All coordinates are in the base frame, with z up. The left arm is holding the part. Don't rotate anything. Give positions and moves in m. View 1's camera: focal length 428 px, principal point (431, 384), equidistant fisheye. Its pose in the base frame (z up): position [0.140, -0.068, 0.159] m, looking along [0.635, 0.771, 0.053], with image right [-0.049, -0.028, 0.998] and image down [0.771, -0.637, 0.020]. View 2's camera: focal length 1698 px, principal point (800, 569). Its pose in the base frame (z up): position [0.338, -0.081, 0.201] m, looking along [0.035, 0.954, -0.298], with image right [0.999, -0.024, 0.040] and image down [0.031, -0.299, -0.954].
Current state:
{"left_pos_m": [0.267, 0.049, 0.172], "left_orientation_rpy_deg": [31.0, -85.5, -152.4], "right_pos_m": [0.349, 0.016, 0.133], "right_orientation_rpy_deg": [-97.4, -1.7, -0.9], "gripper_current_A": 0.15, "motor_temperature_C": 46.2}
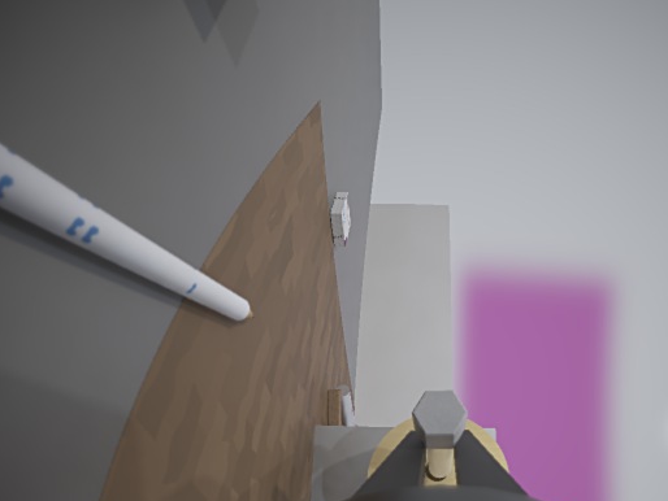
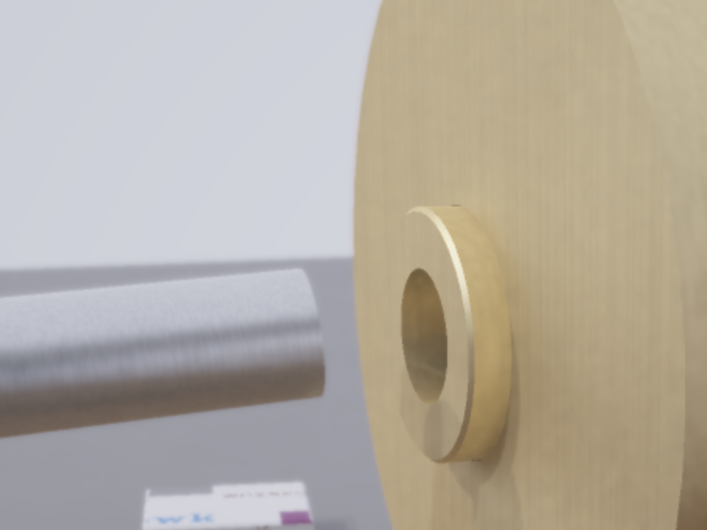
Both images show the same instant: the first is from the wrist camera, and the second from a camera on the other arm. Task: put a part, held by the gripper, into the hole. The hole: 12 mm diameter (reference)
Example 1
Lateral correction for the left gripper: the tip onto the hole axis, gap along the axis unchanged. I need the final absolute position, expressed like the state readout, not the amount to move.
[0.267, 0.049, 0.171]
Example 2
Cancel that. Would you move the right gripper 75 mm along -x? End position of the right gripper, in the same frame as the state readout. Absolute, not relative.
[0.274, 0.016, 0.133]
